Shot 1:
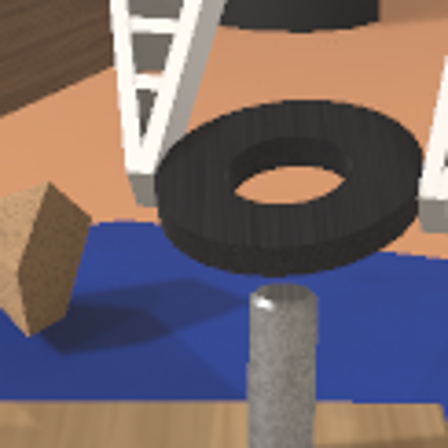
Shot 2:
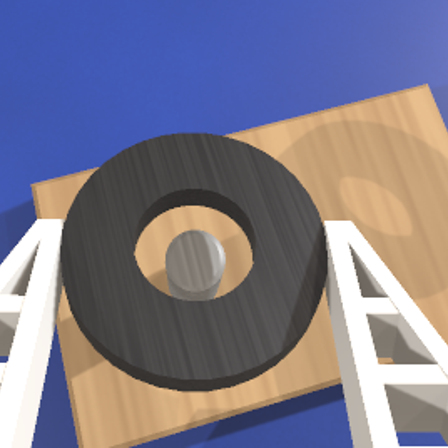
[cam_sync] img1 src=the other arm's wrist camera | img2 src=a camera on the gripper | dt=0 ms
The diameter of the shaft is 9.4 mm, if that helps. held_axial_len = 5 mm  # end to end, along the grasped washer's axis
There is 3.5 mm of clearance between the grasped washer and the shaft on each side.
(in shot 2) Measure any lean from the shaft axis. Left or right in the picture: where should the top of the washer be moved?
Left
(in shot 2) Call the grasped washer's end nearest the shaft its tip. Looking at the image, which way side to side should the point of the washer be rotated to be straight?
Right
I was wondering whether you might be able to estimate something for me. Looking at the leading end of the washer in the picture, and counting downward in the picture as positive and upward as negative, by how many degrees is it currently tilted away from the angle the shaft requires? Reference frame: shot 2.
+17.2°
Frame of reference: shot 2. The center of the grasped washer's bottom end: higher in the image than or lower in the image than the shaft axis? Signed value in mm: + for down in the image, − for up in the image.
1.8
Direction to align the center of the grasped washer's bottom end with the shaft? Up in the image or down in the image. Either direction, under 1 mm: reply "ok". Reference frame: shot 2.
Up
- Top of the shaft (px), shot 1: (283, 292)
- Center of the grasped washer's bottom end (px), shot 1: (290, 199)
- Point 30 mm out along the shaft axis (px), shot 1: (287, 67)
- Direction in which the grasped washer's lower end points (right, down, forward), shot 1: [0.11, 0.72, 0.69]
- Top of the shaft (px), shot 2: (195, 259)
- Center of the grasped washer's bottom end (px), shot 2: (193, 257)
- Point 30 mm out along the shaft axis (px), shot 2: (198, 217)
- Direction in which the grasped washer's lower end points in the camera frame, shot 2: [-0.05, 0.66, 0.75]
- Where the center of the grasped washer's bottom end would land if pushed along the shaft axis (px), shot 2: (192, 271)
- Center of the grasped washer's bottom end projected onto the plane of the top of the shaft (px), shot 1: (289, 288)
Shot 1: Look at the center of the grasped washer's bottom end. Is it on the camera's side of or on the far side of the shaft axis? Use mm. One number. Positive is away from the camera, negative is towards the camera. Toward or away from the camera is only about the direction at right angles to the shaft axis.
1.7
